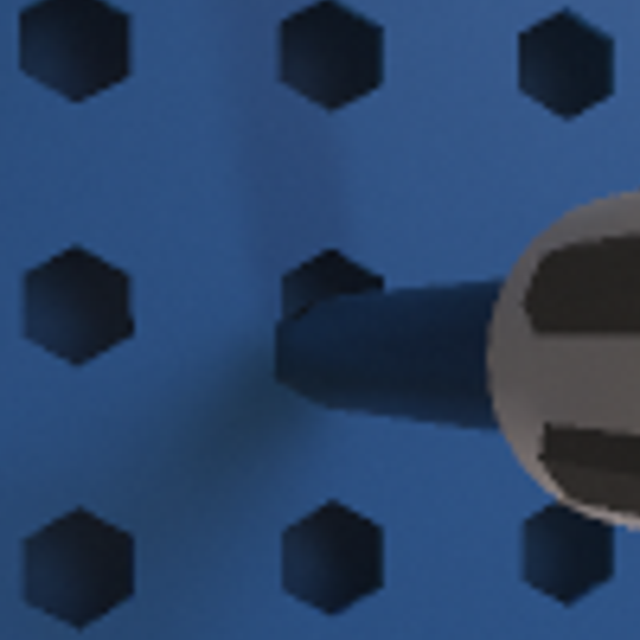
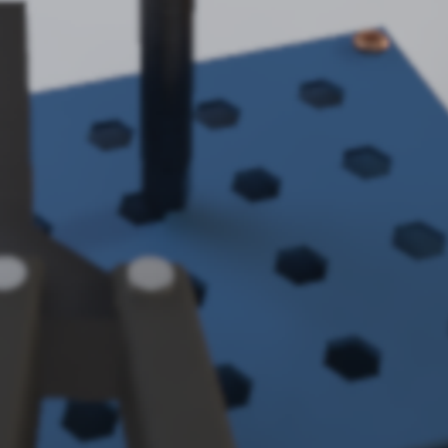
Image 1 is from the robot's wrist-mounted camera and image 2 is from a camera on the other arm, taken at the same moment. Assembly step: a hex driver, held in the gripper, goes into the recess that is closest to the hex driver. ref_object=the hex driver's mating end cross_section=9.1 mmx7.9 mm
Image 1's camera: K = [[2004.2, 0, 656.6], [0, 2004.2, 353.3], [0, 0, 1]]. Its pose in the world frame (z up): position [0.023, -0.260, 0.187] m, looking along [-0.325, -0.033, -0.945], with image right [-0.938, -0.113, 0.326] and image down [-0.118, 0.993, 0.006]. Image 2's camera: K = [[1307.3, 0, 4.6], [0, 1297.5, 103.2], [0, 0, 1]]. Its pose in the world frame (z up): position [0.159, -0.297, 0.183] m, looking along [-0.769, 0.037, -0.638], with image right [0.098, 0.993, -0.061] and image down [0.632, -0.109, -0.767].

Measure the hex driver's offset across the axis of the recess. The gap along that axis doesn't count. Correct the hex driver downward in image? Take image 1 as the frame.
No

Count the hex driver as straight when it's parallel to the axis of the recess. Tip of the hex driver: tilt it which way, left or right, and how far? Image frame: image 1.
3° to the right

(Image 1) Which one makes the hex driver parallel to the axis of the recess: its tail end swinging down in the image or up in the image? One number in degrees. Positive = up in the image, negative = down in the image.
0

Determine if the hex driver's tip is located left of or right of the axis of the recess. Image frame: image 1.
Left
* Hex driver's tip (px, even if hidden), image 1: [320, 352]
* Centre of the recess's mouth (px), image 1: [332, 306]
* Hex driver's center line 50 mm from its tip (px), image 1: [498, 355]
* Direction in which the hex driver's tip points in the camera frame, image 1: [-0.37, -0.01, 0.93]
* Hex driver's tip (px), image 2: [166, 200]
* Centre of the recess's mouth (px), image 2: [142, 207]
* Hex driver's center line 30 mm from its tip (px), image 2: [166, 63]
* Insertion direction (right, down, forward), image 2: [0.06, 0.77, 0.64]
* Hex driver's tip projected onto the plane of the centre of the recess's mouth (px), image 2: [165, 208]
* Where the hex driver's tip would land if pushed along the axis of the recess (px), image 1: [316, 352]
